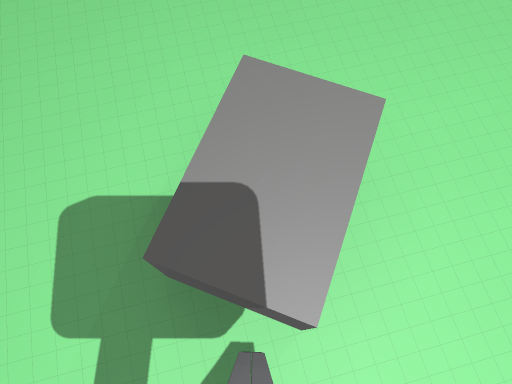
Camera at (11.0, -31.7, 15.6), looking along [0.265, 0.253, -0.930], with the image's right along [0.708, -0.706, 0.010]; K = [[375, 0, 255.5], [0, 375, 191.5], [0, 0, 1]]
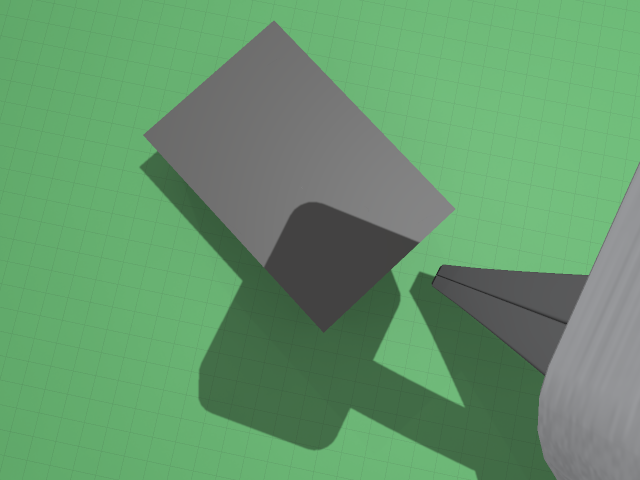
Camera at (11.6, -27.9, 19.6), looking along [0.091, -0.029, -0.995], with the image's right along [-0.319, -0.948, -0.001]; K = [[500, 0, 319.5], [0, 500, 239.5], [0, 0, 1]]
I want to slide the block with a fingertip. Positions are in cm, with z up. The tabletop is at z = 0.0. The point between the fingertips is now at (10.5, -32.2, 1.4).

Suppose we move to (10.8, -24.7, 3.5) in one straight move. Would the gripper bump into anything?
Yes.

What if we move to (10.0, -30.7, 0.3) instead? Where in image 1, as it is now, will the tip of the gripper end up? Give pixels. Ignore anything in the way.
(215, 339)

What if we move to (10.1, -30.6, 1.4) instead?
(212, 335)

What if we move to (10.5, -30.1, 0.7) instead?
(213, 318)
